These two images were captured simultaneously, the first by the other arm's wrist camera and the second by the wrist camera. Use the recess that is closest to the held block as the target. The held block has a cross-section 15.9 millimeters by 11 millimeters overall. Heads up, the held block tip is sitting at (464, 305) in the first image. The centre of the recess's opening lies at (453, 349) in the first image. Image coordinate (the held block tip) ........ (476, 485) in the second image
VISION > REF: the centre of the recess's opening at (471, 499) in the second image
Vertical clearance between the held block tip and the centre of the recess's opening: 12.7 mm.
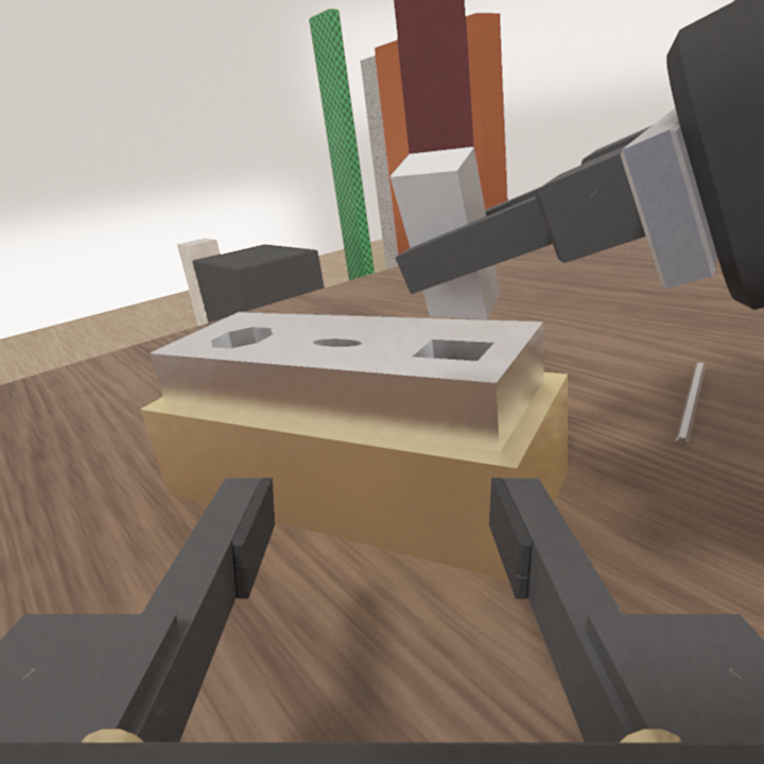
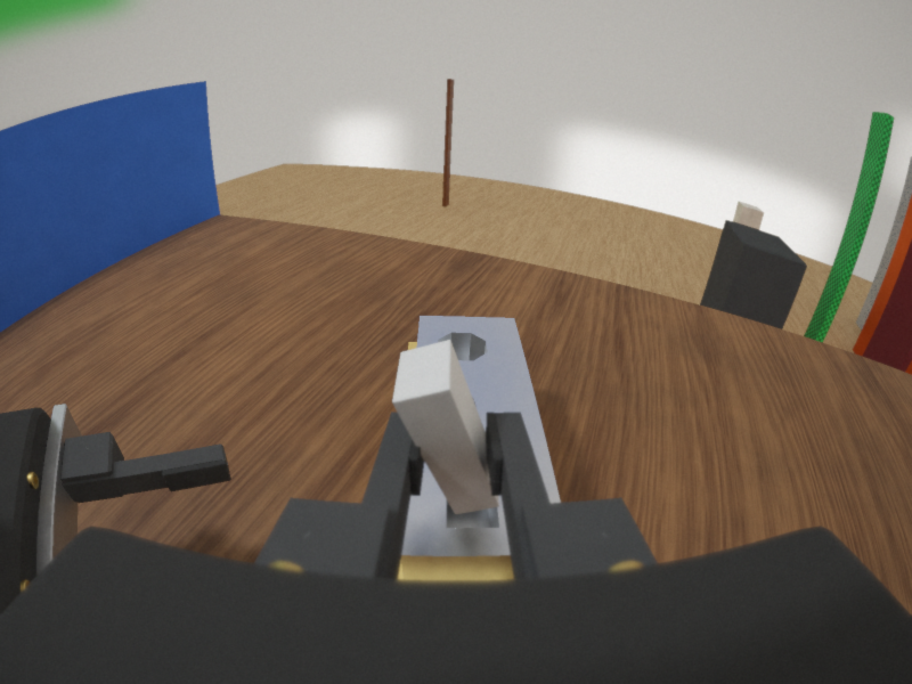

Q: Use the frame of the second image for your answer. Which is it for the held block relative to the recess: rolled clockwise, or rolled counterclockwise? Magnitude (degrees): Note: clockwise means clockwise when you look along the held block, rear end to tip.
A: clockwise, 1°

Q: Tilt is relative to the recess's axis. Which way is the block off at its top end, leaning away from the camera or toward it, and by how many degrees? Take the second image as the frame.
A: Toward the camera, 3°

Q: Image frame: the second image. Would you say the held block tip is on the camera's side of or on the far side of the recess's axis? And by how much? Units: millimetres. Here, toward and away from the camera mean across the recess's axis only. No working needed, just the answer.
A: camera's side, 4.3 mm

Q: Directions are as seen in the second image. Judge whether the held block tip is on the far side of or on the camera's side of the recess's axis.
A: camera's side
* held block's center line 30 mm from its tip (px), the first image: (440, 200)
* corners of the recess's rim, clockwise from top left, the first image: (411, 357), (431, 339), (494, 342), (477, 361)
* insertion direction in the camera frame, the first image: [0.13, 0.91, 0.39]
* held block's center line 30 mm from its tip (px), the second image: (437, 402)
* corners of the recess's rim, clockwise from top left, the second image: (446, 473), (493, 473), (499, 527), (446, 528)
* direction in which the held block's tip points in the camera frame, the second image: [0.29, 0.79, 0.54]
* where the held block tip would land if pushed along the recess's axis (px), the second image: (472, 512)
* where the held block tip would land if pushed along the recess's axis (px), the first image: (468, 350)
